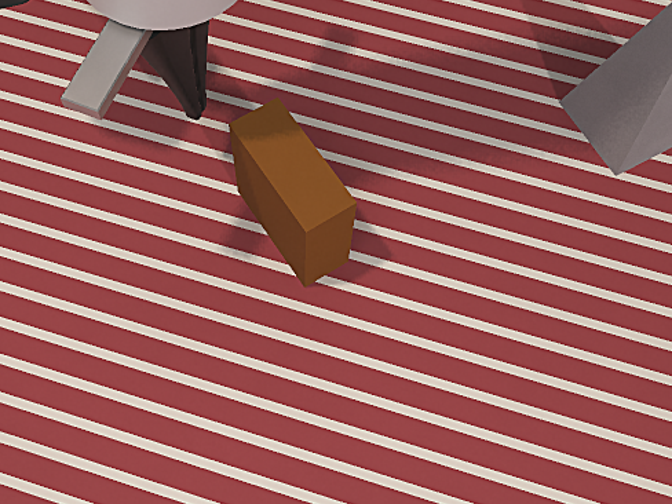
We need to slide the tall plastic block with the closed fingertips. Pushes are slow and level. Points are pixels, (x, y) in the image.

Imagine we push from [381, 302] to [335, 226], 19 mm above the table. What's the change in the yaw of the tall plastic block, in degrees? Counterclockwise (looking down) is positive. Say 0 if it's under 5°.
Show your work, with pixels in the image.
In the image, it goes mostly up.
The center of mass is at [291, 196]. Projected to the push's height, it's at [291, 209].
The push's line passes right of the center of mass.
Pushing up, right of the center of mass, turns it counterclockwise.
Answer: 14
